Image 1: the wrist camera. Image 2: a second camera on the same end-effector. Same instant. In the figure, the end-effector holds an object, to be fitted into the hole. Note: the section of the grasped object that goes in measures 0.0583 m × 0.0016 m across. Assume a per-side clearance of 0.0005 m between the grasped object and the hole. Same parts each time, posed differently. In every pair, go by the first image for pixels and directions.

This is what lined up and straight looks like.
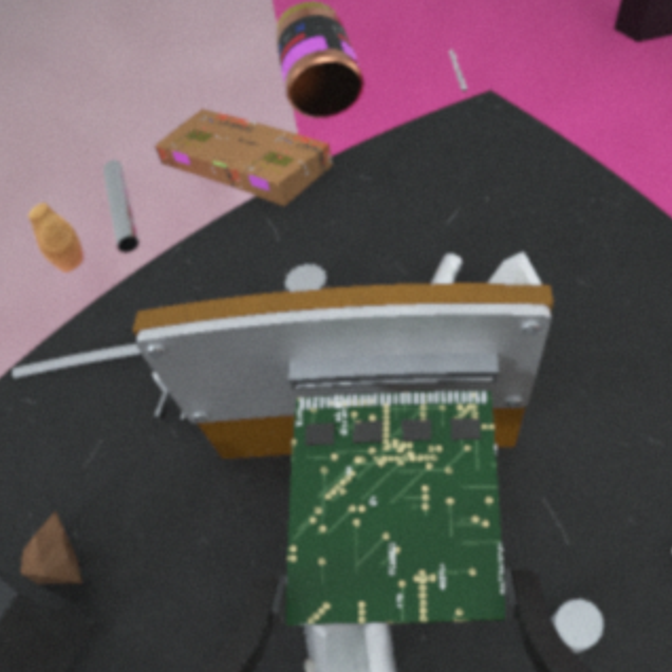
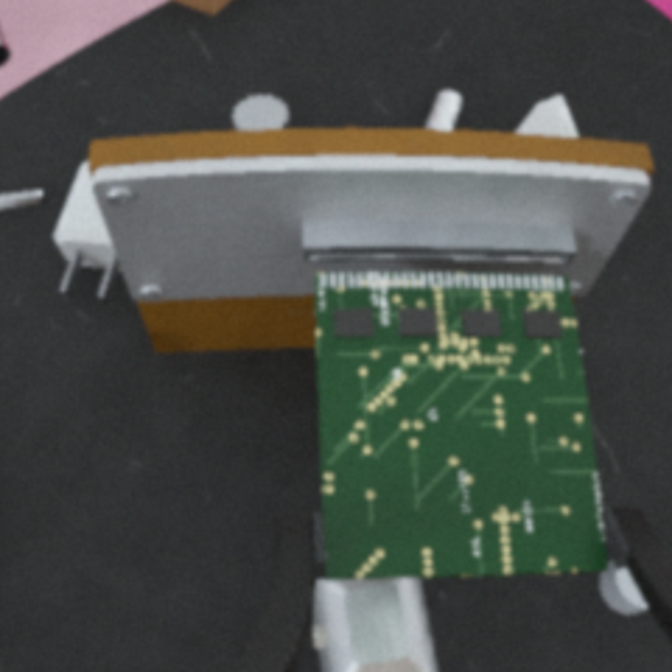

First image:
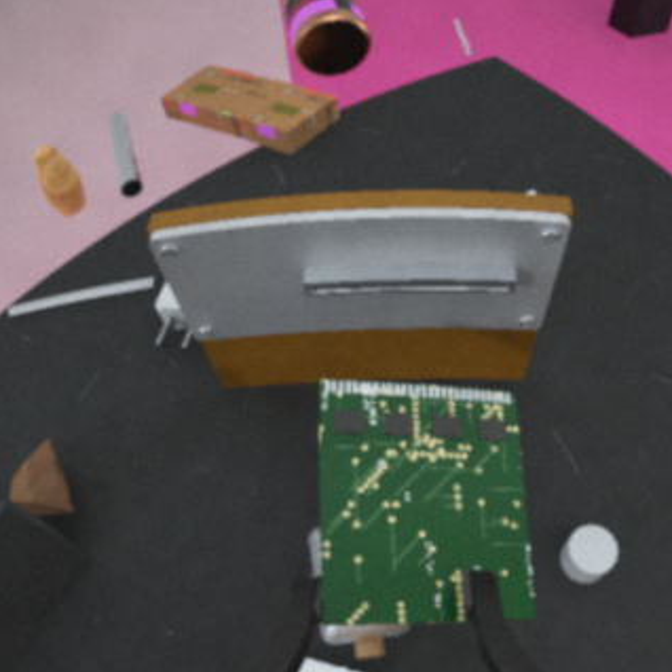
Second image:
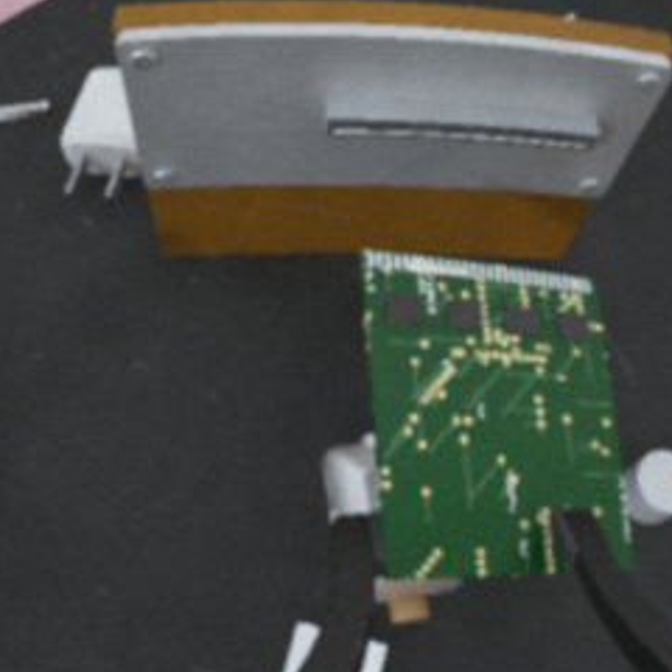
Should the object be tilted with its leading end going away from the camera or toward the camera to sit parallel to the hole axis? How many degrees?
4.9° away
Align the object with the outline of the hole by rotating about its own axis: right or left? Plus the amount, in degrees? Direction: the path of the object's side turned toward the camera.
13.6° left
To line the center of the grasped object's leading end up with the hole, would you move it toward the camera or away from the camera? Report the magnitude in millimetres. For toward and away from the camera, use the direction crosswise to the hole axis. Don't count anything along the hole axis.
10.8 mm toward
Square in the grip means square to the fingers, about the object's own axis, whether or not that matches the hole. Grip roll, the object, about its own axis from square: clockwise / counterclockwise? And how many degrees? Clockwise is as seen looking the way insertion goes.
15.3° clockwise
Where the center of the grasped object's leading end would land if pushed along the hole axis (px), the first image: [419, 307]
